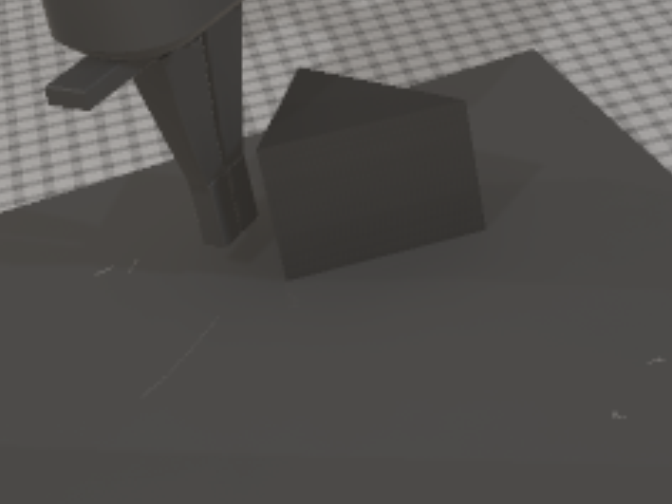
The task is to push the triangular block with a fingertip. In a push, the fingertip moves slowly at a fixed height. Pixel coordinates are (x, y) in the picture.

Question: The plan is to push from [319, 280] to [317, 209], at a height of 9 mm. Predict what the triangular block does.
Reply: It slides, and turns clockwise by about 55° (seen from above).
